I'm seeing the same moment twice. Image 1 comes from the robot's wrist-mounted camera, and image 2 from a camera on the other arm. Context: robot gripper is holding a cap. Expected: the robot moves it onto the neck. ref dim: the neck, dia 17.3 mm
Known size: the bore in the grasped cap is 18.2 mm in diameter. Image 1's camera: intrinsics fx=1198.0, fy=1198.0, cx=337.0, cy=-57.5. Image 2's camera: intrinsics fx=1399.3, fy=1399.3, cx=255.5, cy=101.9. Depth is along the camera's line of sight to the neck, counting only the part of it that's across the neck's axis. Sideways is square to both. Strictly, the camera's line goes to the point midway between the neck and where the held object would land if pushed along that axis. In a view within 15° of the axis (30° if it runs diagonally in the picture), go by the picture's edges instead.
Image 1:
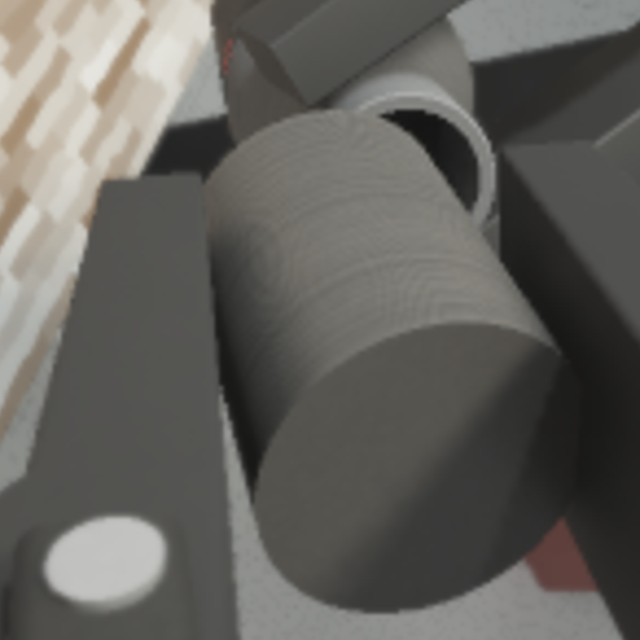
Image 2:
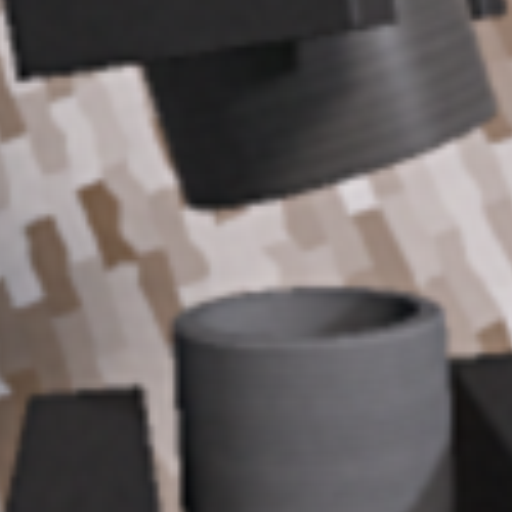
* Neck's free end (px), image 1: (406, 183)
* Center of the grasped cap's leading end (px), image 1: (318, 228)
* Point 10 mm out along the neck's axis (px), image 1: (428, 218)
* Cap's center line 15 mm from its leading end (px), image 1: (367, 336)
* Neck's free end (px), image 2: (307, 311)
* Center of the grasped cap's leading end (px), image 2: (341, 157)
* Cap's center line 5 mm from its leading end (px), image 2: (319, 89)
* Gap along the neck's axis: 8.8 mm
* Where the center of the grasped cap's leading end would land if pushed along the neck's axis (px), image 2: (347, 283)
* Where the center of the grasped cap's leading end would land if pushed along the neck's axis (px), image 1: (307, 196)

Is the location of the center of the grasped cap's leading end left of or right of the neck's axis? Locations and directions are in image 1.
Left

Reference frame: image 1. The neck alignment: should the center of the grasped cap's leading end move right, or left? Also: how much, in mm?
8.9 mm right

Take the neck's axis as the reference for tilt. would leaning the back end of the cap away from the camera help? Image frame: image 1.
no

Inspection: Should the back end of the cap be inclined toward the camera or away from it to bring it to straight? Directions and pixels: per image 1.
The back end should be inclined 15° toward the camera.
